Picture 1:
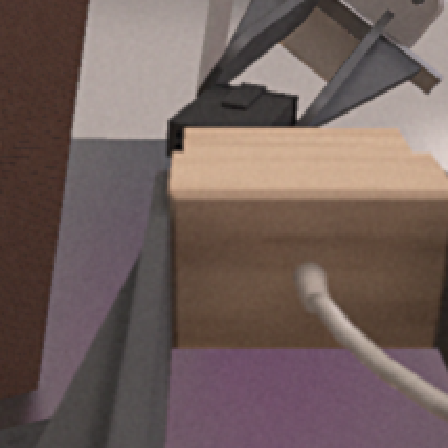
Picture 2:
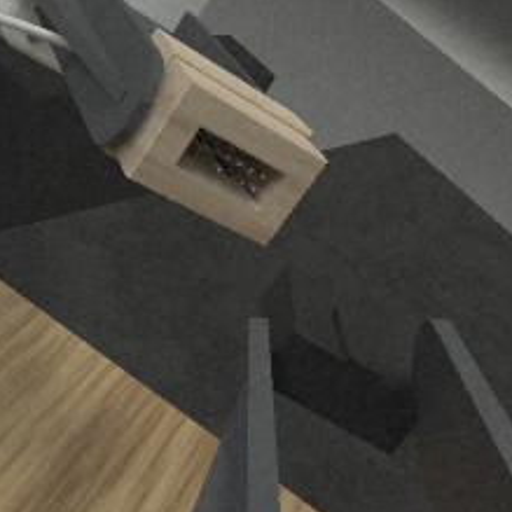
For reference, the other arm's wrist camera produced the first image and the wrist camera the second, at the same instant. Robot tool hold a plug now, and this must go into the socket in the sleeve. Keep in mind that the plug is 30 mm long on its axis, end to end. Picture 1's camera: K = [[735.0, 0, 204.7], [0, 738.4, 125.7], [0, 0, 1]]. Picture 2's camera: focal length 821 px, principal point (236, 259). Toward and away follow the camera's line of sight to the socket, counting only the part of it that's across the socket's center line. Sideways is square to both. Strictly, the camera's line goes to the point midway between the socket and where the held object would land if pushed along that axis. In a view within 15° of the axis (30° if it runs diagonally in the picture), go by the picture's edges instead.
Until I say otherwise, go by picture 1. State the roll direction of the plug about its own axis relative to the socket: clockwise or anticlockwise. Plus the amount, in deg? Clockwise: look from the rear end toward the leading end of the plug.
2° anticlockwise
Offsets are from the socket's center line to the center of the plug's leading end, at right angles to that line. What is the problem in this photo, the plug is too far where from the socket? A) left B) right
A
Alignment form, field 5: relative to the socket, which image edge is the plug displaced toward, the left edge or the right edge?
Left edge
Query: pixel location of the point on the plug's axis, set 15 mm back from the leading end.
(234, 124)
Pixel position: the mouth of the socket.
(288, 189)
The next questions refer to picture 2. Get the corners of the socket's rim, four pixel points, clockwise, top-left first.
(200, 126), (286, 174), (260, 210), (174, 165)
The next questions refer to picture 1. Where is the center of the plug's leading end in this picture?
(211, 147)
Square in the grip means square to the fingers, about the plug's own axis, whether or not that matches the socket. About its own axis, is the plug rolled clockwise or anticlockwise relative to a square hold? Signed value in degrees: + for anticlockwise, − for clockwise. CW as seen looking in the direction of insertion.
-32
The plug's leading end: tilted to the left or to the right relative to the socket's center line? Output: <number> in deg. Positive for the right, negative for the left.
-21
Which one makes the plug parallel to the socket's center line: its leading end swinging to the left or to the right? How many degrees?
21° right
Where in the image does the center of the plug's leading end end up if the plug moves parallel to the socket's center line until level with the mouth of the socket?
(212, 221)
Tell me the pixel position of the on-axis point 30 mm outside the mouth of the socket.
(273, 124)
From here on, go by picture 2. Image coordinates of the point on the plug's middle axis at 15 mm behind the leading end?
(333, 348)
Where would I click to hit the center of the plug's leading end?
(324, 308)
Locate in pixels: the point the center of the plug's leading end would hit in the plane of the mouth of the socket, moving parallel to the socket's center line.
(263, 220)
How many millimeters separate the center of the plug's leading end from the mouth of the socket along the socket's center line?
32 mm
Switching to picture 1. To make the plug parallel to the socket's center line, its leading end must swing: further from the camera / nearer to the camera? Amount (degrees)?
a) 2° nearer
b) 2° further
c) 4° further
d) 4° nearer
c
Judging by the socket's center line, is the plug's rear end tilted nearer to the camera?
No
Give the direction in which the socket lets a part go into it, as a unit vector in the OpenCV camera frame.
[0.00, 0.36, -0.93]
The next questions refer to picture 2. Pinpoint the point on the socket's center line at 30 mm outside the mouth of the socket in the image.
(285, 246)
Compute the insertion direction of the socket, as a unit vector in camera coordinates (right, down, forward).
[-0.30, -0.51, 0.81]
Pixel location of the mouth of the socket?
(231, 170)
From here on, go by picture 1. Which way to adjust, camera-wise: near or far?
Near.
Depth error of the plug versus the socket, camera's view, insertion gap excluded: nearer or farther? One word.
farther
